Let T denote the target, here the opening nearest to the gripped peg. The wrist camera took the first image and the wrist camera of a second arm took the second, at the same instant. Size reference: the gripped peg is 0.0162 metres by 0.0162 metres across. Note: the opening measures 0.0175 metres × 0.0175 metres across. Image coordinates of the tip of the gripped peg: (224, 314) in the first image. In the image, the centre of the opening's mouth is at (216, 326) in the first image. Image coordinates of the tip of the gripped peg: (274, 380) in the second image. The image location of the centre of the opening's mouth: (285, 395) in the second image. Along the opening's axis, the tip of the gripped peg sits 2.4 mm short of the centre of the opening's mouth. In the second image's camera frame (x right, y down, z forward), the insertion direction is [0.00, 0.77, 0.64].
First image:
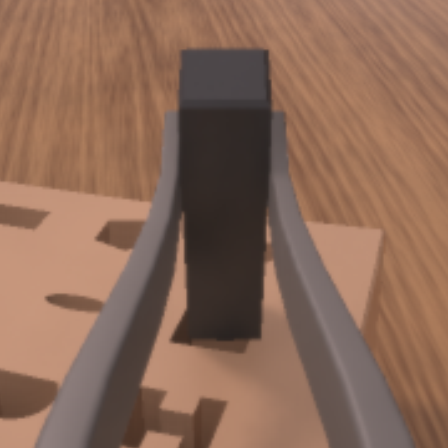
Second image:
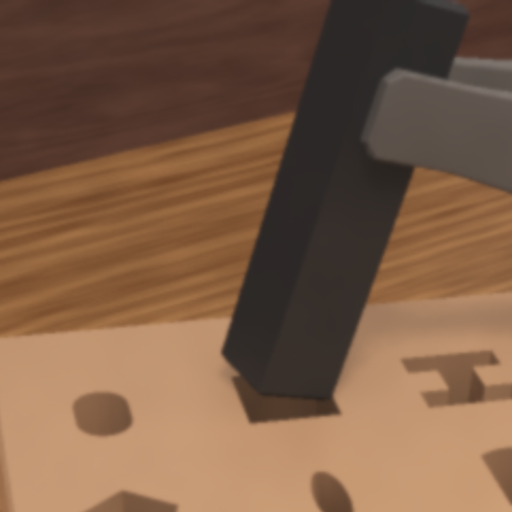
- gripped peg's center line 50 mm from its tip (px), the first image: (224, 159)
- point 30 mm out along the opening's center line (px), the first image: (214, 213)
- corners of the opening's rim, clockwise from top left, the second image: (230, 376), (318, 368), (342, 414), (249, 424)
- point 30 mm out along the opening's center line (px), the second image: (290, 245)
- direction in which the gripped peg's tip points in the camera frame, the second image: [-0.29, 0.82, 0.50]
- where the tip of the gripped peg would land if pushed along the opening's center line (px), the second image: (273, 392)
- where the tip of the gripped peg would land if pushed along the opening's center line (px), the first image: (224, 322)
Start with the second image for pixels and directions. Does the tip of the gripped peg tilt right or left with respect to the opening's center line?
left
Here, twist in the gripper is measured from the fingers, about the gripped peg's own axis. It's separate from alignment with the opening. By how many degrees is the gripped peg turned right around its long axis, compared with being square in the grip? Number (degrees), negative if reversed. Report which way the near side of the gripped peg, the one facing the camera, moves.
0
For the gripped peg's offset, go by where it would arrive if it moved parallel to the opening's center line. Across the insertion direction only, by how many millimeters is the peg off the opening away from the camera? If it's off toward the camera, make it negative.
+1 mm
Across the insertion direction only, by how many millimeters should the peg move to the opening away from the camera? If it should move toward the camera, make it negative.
-1 mm
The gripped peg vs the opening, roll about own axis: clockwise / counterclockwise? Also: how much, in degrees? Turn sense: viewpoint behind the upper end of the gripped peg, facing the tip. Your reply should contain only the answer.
counterclockwise, 15°
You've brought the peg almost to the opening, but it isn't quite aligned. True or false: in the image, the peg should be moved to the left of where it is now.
False
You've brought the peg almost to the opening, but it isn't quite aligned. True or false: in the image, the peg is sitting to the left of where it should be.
True
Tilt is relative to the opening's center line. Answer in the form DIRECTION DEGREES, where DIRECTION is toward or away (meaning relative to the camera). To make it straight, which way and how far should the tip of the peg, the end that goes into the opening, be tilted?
away 9
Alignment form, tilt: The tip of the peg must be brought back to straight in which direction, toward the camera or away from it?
The tip must be brought back 9° away from the camera.
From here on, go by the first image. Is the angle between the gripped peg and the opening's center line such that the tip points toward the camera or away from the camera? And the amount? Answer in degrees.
away, 19°
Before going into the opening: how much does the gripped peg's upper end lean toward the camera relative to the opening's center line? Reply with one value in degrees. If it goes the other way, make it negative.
+19
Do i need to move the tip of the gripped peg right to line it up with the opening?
no
